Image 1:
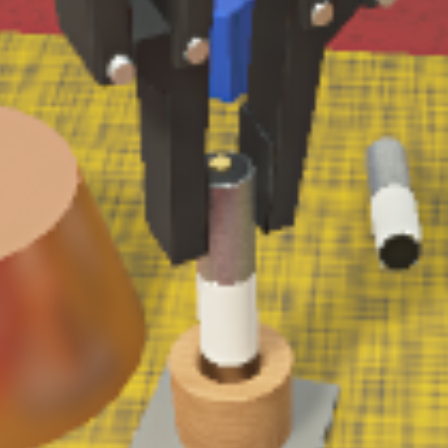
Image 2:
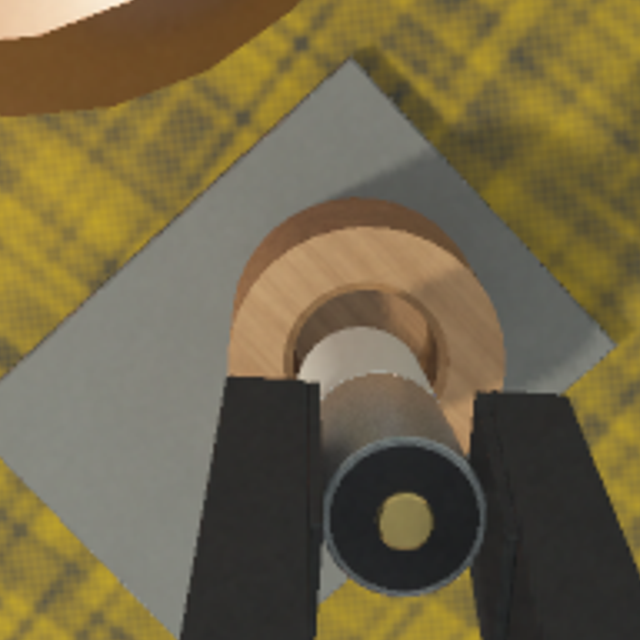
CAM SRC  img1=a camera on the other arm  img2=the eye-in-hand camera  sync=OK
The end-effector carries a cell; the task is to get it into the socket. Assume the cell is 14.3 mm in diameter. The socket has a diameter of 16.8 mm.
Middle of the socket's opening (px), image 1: [230, 358]
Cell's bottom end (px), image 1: [229, 347]
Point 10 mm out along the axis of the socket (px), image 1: [228, 328]
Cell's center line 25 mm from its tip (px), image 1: [225, 264]
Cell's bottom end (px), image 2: [360, 388]
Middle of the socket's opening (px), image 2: [366, 363]
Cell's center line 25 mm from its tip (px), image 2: [379, 445]
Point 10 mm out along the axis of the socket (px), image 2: [370, 384]
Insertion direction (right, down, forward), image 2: [0.04, -0.16, 0.99]
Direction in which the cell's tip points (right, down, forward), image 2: [0.01, -0.14, 0.99]
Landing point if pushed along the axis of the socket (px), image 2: [358, 377]
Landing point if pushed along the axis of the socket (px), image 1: [230, 363]
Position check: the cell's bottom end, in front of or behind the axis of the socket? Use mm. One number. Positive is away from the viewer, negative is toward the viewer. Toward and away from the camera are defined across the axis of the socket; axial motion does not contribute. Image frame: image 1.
-1.9
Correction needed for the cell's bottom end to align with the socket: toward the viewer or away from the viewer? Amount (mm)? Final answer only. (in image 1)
Away, 1.9 mm
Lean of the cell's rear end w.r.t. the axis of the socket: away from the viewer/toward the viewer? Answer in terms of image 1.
Away
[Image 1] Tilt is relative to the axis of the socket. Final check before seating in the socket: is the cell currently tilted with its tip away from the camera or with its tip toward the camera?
It is tilted with its tip 2° toward the camera.
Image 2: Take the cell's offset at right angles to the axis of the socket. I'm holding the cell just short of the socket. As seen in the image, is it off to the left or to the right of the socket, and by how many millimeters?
To the left, 0.9 mm
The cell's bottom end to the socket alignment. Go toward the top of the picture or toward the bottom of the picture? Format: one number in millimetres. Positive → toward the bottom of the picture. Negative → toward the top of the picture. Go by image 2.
-1.7
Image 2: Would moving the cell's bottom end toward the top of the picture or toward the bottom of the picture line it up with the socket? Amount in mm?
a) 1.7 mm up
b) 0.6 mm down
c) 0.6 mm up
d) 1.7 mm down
a
